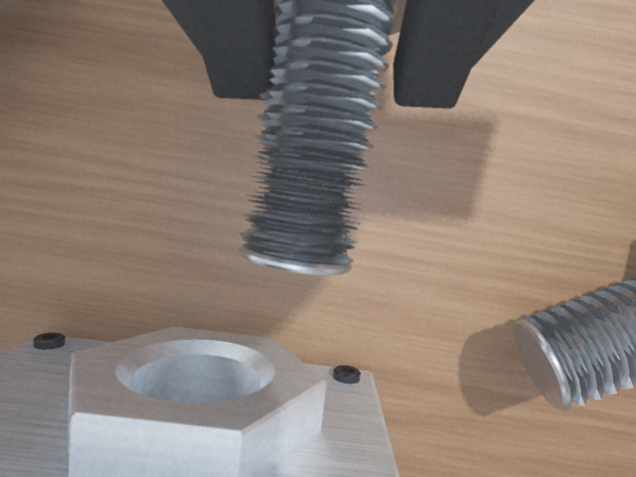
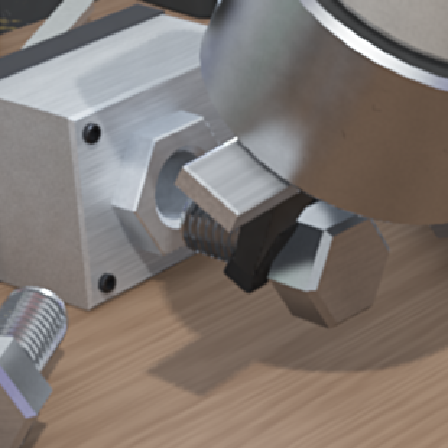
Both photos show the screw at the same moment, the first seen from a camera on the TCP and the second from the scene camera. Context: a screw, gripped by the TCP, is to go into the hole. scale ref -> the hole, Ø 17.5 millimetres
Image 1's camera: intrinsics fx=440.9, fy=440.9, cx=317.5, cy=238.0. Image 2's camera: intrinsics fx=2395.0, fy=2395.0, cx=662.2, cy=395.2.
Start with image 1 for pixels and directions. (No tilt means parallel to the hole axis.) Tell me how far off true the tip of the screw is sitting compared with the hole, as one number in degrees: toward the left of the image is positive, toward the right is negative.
3°
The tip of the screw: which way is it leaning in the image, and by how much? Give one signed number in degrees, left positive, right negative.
3°
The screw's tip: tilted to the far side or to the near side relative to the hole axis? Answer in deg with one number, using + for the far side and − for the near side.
1
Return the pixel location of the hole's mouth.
[198, 365]
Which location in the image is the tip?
[295, 262]
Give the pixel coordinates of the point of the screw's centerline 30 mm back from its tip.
[332, 33]
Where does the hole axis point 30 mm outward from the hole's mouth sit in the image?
[217, 147]
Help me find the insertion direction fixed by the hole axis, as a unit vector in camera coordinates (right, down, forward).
[-0.11, 0.99, 0.10]
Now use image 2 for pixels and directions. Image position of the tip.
[201, 219]
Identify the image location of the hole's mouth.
[184, 186]
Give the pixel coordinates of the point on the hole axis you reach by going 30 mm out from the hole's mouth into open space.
[279, 214]
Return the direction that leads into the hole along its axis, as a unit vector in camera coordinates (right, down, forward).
[-0.85, -0.26, 0.46]
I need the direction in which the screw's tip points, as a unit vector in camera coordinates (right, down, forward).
[-0.82, -0.28, 0.50]
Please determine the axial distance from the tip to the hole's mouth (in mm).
15.9 mm
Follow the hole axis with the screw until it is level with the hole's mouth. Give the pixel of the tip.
[151, 204]
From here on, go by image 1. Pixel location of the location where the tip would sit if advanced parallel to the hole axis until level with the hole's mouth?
[283, 374]
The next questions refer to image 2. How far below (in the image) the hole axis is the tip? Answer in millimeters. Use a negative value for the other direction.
6.3
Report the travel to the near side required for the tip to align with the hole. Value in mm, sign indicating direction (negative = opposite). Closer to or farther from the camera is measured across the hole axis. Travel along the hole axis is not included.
-9.9
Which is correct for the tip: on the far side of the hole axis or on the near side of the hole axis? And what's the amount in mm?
near side, 9.9 mm
